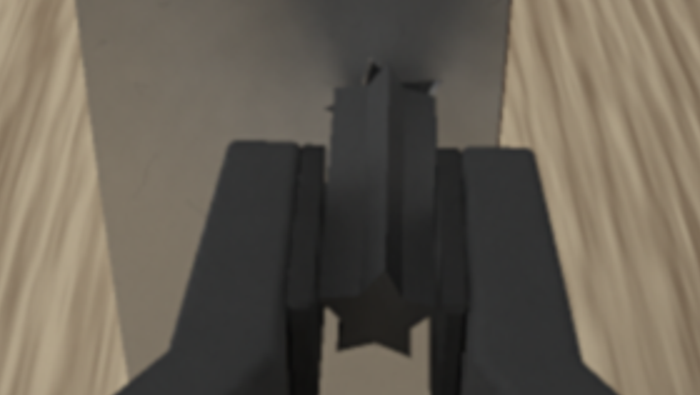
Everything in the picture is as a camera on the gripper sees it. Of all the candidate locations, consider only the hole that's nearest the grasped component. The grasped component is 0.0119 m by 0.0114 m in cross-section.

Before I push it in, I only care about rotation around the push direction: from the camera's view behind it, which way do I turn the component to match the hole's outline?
Counterclockwise
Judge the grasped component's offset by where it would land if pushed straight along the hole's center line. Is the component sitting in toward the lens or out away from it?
in
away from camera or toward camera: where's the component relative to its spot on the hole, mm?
toward camera, 1 mm
